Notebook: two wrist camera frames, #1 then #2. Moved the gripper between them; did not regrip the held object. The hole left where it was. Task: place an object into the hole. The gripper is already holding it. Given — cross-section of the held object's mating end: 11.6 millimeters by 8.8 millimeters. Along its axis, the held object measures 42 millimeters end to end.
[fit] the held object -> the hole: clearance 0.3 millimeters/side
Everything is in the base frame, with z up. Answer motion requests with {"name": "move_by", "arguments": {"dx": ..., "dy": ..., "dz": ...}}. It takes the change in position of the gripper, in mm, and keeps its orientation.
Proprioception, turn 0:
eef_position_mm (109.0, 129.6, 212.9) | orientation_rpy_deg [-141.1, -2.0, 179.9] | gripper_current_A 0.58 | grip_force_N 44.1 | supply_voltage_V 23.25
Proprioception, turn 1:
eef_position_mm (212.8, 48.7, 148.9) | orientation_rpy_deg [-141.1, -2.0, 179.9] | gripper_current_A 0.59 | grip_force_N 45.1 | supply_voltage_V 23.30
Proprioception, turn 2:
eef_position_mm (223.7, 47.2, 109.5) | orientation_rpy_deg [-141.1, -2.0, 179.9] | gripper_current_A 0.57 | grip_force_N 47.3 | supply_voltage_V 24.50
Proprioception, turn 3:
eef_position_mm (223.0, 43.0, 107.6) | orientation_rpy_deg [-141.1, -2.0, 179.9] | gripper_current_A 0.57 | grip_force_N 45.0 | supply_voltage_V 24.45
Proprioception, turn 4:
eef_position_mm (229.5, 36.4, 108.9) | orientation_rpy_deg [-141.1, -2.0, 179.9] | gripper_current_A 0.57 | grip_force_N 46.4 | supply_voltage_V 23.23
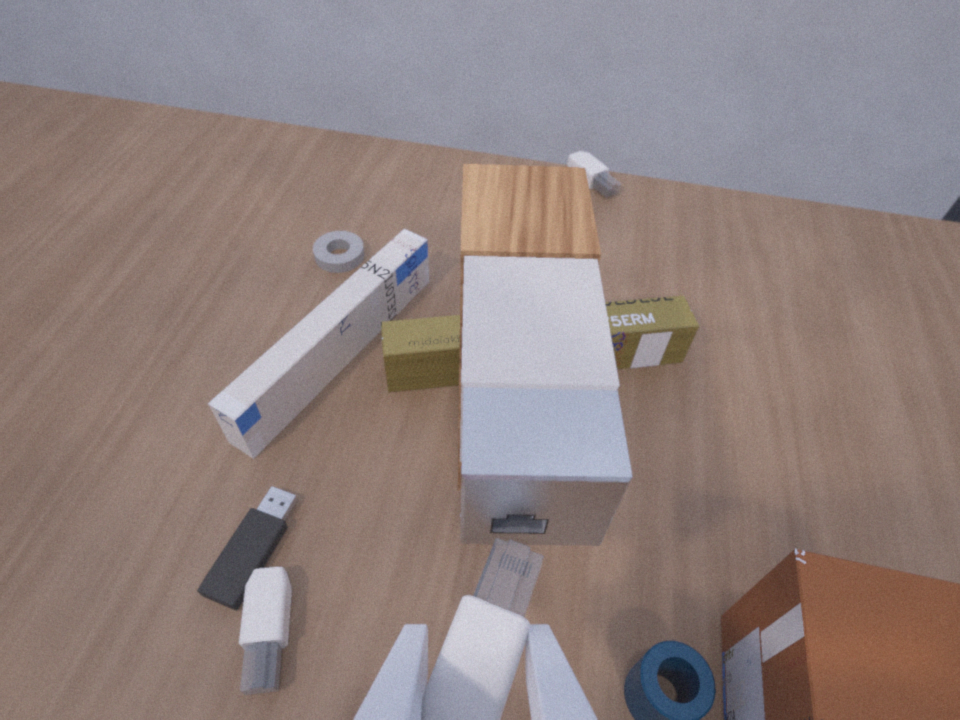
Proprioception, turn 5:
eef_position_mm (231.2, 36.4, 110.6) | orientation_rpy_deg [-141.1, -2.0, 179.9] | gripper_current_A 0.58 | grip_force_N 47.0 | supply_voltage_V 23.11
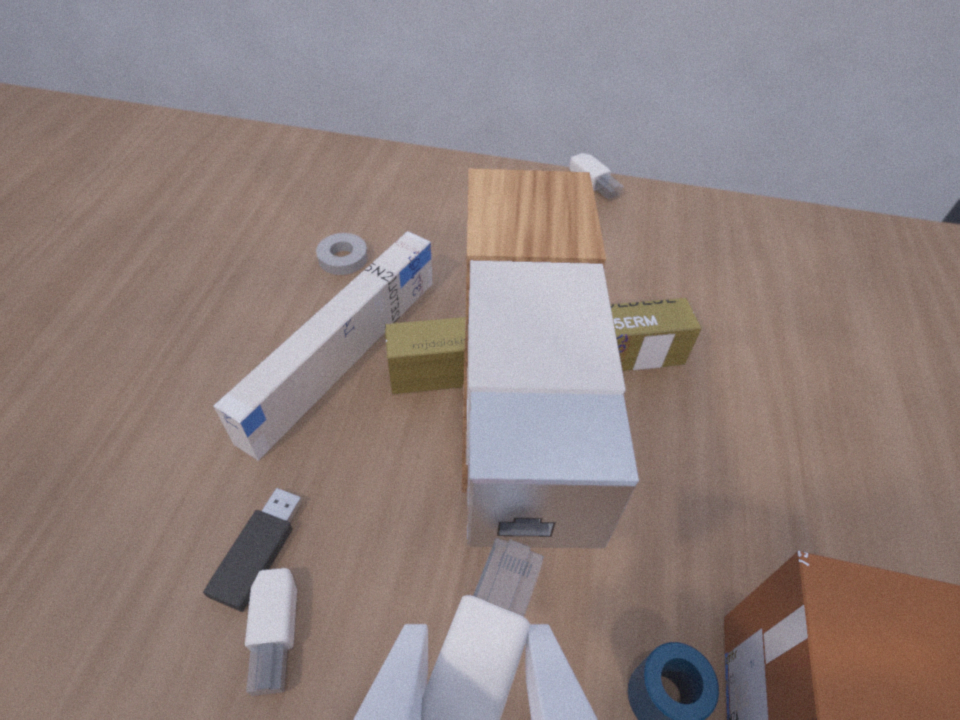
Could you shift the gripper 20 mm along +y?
{"name": "move_by", "arguments": {"dx": 0.0, "dy": 20.0, "dz": 0.0}}
